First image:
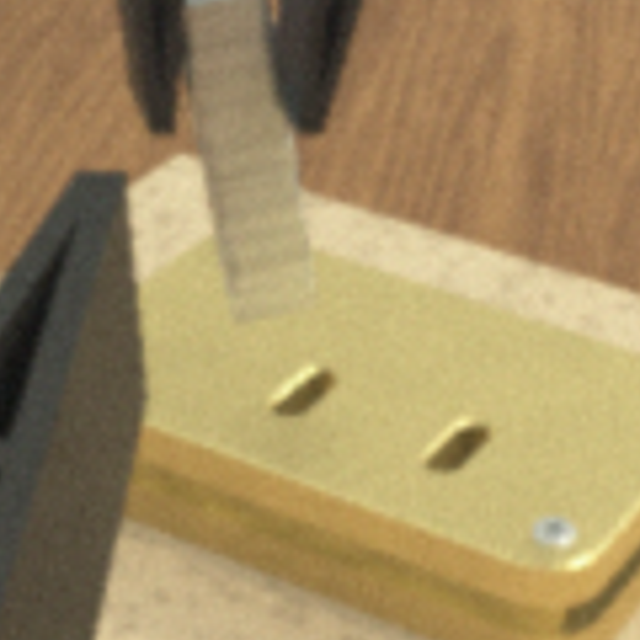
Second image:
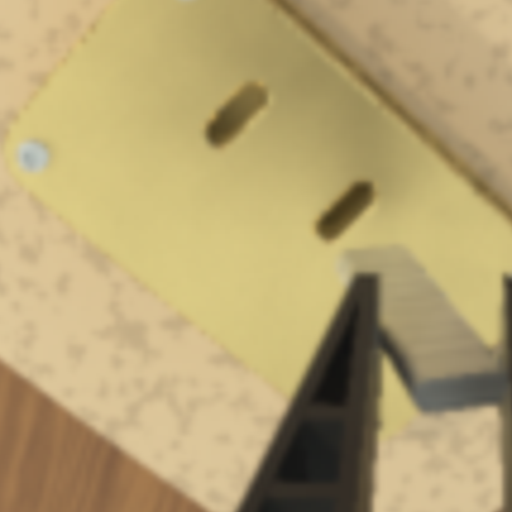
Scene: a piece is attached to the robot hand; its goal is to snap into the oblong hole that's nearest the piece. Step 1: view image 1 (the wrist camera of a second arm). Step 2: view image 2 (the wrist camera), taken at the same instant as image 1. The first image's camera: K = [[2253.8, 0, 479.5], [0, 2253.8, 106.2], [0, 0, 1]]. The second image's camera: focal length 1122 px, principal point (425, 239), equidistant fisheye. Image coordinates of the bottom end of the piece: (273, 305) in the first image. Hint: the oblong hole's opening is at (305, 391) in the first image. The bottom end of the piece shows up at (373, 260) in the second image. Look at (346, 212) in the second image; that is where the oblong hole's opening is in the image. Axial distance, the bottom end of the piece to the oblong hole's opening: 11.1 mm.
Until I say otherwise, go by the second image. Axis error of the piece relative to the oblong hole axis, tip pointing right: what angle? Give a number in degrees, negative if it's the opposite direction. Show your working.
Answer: Tip at (373, 260)
30 mm back along its center line: (425, 336)
If it were straight, that would be at (392, 369)
The difference has a component of 38.1 px right
At about 8.63 px/mm, that's 38.1 / 8.63 = 4.4 mm
Its back end leans asin(4.4 / 30) = 8° that way, so its tip points left
Final answer: -8

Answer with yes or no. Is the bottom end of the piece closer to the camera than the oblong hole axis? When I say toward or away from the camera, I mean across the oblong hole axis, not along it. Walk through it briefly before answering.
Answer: The second image: tip at (373, 260), oblong hole at (346, 212)
The first image: tip at (273, 305), oblong hole at (305, 391)
Let g be the gap along the axis, d the offset away from the second image's camera, and s the offset to the right in the second image
s ≈ 2.8 mm
In the second image it looks 7.3 mm out along the axis: 0.39 g + 0.92 d - 0.02 s = 7.3
In the first image it looks 10.5 mm out along the axis: 0.83 g + 0.53 d - 0.17 s = 10.5
Solving: g = 11.1 mm, d = 3.3 mm
Final answer: no

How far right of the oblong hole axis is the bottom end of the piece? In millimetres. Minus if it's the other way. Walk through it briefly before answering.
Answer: Tip at (373, 260), oblong hole at (346, 212)
Gap along the axis ≈ 11.1 mm
Pushed straight in, it lands at (367, 229)
Its miss has a component of 18.9 px right
Scale that way ≈ 6.73 px/mm
Offset = 18.9 / 6.73 = 2.8 mm
Final answer: 2.8

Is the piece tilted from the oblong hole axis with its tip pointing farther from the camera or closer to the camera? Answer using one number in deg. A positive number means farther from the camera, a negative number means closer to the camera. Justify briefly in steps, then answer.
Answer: Tip at (373, 260)
30 mm back along its center line: (425, 336)
If it were straight, that would be at (392, 369)
The difference has a component of 25.1 px closer to the camera
At about 7.44 px/mm, that's 25.1 / 7.44 = 3.4 mm
Its back end leans asin(3.4 / 30) = 7° that way, so its tip points farther from the camera
Final answer: 7

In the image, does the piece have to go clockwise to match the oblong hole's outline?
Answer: No.

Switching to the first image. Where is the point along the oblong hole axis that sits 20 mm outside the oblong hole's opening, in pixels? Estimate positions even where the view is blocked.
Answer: (302, 251)

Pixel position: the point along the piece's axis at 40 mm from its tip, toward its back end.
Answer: (226, 35)

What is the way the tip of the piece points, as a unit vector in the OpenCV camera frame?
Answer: [0.08, 0.81, 0.59]

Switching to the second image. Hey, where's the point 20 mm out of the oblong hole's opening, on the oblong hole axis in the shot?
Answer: (353, 270)

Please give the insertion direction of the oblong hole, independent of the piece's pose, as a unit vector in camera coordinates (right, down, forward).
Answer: [-0.12, -0.41, 0.91]

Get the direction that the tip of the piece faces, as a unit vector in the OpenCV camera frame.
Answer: [-0.25, -0.28, 0.93]

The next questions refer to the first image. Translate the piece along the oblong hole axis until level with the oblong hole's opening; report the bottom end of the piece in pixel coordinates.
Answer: (275, 382)
